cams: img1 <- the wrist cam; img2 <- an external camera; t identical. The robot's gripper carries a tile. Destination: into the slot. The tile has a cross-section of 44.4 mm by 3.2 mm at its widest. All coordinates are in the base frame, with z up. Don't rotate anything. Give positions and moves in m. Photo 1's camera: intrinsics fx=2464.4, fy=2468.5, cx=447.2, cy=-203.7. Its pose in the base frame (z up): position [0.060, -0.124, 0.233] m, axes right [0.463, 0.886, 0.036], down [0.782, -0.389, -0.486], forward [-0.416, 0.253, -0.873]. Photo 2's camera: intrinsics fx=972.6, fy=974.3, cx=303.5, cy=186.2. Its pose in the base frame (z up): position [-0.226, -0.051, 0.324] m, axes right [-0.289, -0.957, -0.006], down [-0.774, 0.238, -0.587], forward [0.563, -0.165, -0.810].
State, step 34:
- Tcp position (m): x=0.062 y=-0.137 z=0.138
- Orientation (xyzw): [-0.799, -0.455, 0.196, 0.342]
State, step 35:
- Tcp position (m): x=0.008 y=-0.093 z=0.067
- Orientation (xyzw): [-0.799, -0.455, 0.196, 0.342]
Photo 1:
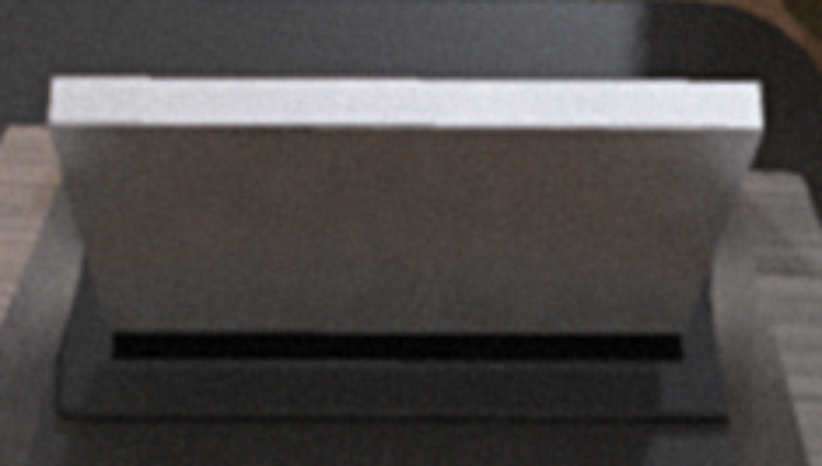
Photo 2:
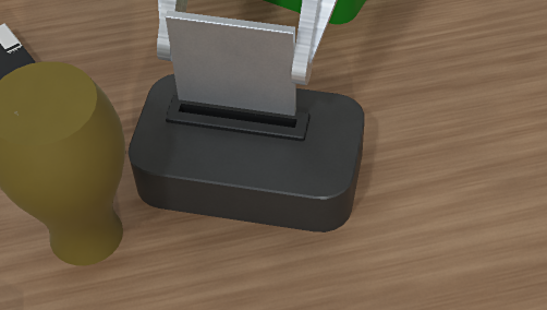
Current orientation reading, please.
[-0.799, -0.455, 0.196, 0.342]
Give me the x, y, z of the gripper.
x=0.008 y=-0.093 z=0.067
